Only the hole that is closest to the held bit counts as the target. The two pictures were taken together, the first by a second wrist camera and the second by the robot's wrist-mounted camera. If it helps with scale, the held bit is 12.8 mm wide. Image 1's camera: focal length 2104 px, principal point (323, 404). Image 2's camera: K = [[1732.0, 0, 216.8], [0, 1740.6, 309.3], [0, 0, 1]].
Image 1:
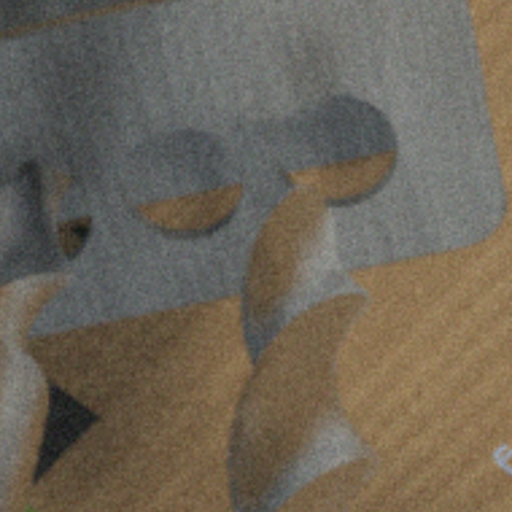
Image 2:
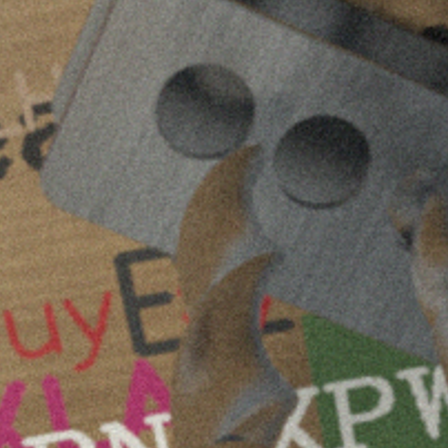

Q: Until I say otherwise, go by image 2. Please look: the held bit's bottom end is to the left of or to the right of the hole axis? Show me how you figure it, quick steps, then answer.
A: Leading end at (230, 182), hole at (205, 112)
Gap along the axis ≈ 22.6 mm
Pushed straight in, it lands at (224, 125)
Its miss has a component of 17.2 px right
Scale that way ≈ 7.27 px/mm
Offset = 17.2 / 7.27 = 2.4 mm
So: right

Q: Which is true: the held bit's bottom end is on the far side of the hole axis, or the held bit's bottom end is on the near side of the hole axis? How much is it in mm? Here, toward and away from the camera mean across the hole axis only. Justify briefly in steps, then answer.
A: Image 2: leading end at (230, 182), hole at (205, 112)
Image 1: leading end at (307, 240), hole at (336, 151)
Let g be the gap along the axis, d the offset away from image 2's camera, and s the offset to the right in image 2
s ≈ 2.4 mm
In image 2 it looks 8.9 mm out along the axis: 0.31 g + 0.95 d - 0.02 s = 8.9
In image 1 it looks 9.1 mm out along the axis: 0.4 g - 0.68 d + 0.61 s = 9.1
Solving: g = 22.6 mm, d = 2.1 mm
So: far side, 2.1 mm

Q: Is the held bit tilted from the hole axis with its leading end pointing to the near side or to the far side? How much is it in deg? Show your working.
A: Leading end at (230, 182)
50 mm back along its center line: (234, 377)
If it were straight, that would be at (250, 355)
The difference has a component of 20.4 px to the far side
At about 9.02 px/mm, that's 20.4 / 9.02 = 2.3 mm
Its back end leans asin(2.3 / 50) = 3° that way, so its leading end points to the near side
So: near side, 3°

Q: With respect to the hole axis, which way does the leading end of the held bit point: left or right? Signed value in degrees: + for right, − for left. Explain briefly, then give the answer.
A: Leading end at (230, 182)
50 mm back along its center line: (234, 377)
If it were straight, that would be at (250, 355)
The difference has a component of 18.8 px left
At about 10.01 px/mm, that's 18.8 / 10.01 = 1.9 mm
Its back end leans asin(1.9 / 50) = 2° that way, so its leading end points right
So: 2

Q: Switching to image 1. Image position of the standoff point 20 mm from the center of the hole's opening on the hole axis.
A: (338, 228)

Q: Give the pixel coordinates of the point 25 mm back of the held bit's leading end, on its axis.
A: (305, 344)

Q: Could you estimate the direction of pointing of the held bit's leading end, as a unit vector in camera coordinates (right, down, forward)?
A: [0.00, -0.45, 0.89]

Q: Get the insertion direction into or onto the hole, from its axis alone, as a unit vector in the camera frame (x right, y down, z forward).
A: [0.00, -0.51, 0.86]

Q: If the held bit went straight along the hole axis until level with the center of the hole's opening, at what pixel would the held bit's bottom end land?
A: (308, 152)
